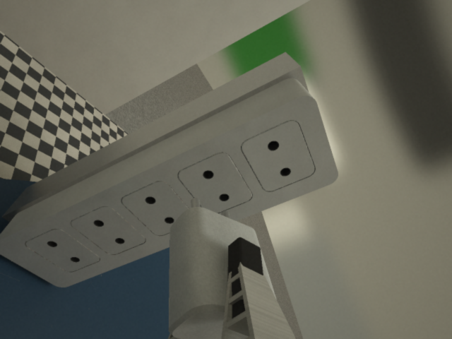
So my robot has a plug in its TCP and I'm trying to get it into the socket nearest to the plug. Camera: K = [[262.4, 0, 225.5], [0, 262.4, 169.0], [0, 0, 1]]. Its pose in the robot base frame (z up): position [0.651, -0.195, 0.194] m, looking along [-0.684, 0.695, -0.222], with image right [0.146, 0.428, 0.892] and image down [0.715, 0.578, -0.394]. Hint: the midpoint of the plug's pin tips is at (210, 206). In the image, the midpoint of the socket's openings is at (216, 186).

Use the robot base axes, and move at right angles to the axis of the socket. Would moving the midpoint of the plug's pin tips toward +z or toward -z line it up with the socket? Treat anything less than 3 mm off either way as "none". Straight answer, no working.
+z

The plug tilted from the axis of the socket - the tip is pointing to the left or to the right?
Left

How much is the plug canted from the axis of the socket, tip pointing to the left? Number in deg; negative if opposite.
6
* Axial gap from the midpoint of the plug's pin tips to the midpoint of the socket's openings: 15 mm
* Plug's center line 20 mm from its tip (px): (215, 238)

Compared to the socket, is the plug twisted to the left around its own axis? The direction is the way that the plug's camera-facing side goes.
Yes

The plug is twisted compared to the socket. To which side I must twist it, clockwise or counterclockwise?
Clockwise
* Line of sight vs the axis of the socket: 40°

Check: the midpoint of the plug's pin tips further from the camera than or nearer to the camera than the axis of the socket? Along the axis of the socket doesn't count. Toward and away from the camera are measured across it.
Further

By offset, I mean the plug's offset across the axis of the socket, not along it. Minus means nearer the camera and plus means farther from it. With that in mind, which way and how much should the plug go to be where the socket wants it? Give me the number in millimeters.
-1 mm

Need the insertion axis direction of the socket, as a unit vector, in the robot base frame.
[-0.98, 0.19, 0.00]
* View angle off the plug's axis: 46°

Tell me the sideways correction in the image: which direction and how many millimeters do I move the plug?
Right, 4 mm

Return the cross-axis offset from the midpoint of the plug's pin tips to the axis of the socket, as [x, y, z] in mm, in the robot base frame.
[0.1, 0.5, 3.8]
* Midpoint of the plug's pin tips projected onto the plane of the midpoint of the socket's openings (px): (210, 188)
